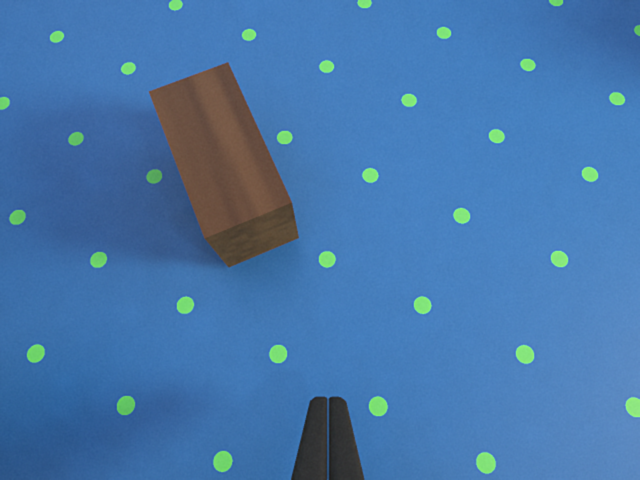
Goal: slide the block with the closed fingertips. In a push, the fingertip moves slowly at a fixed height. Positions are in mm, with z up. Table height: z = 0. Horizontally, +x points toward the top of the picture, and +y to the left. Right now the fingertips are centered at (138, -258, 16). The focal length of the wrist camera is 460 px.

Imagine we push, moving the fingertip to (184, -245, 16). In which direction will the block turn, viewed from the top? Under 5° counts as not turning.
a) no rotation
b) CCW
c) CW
b

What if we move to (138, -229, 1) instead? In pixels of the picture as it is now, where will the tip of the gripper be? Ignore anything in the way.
(206, 403)

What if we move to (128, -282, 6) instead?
(439, 453)

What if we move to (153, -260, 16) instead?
(337, 332)
